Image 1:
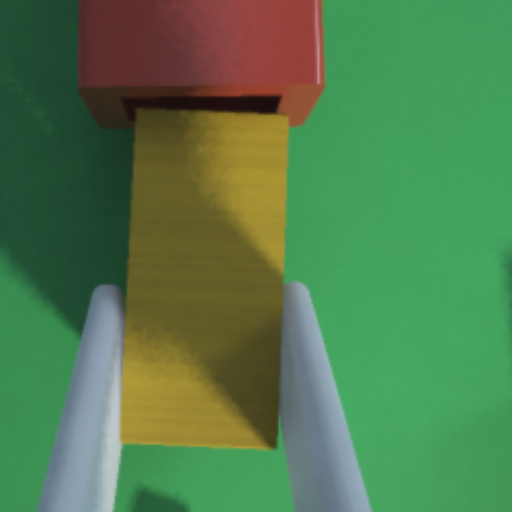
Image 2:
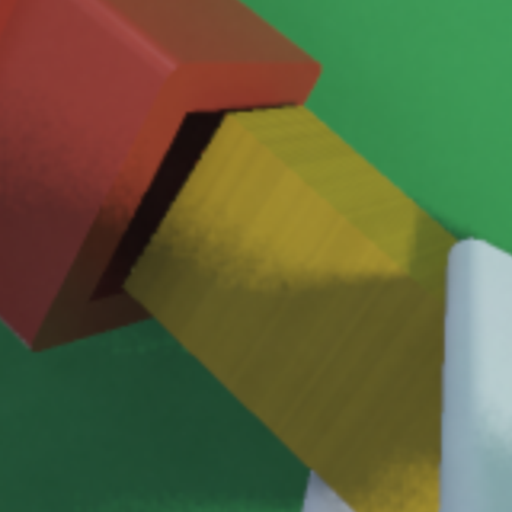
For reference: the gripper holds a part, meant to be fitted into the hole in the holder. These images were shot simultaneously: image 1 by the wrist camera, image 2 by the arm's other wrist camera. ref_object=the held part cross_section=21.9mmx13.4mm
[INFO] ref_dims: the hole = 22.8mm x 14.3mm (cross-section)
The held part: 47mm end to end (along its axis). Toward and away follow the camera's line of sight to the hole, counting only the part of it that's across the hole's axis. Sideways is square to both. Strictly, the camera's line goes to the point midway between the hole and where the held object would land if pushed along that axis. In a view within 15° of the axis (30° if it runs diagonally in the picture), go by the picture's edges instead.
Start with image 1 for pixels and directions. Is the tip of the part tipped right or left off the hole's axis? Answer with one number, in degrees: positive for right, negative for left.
3
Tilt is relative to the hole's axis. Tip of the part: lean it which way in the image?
Left
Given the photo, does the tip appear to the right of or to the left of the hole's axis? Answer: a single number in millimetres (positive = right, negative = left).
2
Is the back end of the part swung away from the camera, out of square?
Yes
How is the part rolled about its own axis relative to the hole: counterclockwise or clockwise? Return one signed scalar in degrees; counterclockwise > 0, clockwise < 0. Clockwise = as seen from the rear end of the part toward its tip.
0
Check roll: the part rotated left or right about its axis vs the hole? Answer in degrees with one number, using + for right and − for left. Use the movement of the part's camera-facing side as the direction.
0
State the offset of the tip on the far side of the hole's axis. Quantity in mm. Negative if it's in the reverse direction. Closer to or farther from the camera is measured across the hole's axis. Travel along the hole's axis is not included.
3
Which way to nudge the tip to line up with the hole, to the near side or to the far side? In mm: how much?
Near side, 3 mm
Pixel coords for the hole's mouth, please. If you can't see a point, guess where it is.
(201, 109)
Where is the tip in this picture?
(212, 119)
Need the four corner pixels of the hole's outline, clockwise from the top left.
(119, 97), (282, 95), (273, 119), (129, 121)
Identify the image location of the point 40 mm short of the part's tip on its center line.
(200, 385)
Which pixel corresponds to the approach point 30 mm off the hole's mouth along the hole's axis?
(204, 311)
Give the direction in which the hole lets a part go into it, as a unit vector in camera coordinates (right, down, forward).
[-0.01, -0.99, 0.13]
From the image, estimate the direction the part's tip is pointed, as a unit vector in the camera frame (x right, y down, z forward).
[0.04, -0.99, 0.09]
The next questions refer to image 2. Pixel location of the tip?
(213, 192)
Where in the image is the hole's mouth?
(183, 201)
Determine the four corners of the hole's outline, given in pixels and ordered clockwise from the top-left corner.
(186, 111), (275, 106), (181, 278), (87, 302)
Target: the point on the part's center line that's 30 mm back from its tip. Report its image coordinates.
(427, 390)
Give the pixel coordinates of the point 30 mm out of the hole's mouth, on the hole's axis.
(403, 392)
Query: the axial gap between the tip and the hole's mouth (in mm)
1 mm
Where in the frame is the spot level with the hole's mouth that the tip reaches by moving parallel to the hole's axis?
(206, 186)
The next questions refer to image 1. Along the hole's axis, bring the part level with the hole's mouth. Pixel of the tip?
(212, 113)
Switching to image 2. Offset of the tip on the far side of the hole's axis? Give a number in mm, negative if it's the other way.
1
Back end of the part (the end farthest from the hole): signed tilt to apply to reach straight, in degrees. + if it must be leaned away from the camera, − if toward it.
-3°
